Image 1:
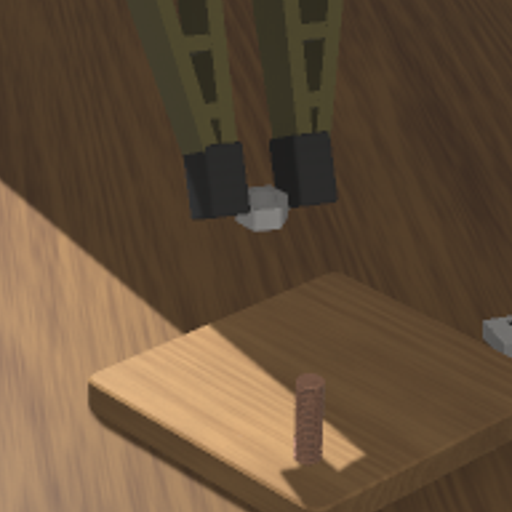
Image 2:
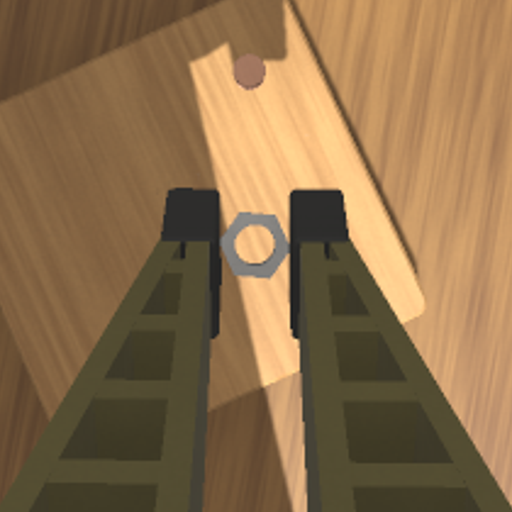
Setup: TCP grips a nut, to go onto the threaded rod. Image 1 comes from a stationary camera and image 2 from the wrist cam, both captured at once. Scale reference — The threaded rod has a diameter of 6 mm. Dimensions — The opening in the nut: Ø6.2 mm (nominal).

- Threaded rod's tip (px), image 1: (310, 380)
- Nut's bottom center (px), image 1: (262, 219)
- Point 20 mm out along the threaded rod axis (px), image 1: (313, 291)
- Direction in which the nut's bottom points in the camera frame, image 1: [-0.04, 0.86, 0.51]
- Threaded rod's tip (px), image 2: (249, 70)
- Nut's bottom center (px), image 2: (254, 243)
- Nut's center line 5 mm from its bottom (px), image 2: (255, 245)
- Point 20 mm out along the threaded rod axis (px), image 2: (248, 63)
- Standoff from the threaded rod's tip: 22.3 mm
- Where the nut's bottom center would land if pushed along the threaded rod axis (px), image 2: (254, 231)
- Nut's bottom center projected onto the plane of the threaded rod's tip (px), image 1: (259, 315)
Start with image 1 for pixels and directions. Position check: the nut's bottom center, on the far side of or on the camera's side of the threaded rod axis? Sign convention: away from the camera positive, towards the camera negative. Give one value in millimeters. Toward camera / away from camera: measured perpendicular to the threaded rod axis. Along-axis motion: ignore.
26.6
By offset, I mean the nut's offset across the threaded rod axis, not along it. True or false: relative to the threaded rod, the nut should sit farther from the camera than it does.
False
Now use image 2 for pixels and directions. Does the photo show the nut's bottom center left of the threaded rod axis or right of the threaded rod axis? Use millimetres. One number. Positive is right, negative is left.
0.9
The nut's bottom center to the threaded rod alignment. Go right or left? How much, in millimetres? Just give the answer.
0.9 mm left
